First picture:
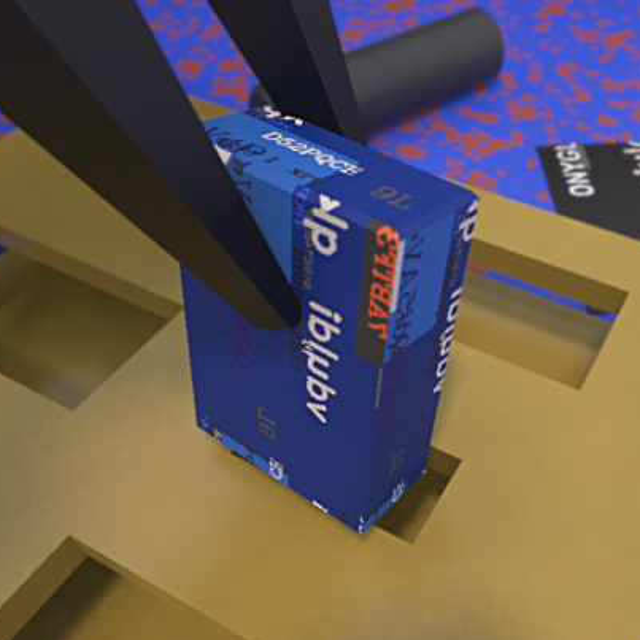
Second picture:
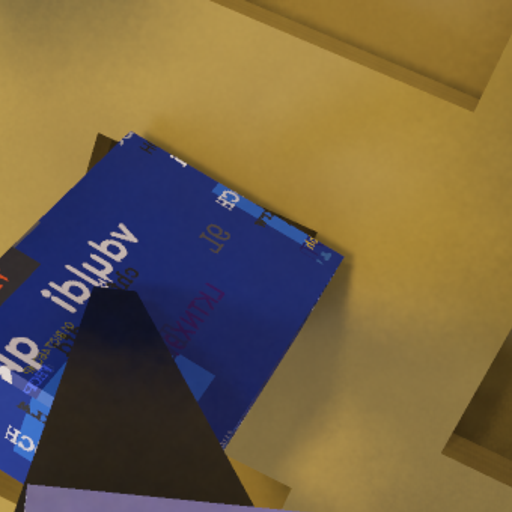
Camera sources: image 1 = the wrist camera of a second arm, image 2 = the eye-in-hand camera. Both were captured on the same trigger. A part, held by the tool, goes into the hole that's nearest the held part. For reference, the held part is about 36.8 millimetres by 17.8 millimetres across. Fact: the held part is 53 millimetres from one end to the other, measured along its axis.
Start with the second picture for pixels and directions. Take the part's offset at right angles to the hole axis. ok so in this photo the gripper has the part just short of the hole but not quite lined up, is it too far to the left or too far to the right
too far to the right

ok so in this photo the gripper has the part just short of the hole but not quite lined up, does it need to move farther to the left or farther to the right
farther to the left

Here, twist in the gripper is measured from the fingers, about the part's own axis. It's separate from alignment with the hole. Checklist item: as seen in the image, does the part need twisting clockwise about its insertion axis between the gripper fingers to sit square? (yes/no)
No

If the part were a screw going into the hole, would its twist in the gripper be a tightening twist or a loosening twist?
It would be a tightening twist of 16 degrees.

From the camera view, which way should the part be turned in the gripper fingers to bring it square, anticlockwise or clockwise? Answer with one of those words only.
anticlockwise

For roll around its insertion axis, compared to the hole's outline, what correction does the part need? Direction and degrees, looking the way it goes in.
Counterclockwise 6°

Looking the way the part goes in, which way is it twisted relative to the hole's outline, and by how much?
Clockwise, 6°

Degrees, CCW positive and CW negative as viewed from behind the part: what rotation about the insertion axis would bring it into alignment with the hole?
6°

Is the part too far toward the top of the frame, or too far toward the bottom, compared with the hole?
Too far toward the top

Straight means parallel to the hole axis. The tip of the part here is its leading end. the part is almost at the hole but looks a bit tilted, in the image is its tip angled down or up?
its tip is angled up.

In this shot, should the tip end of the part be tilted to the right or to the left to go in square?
It should be tilted to the left.
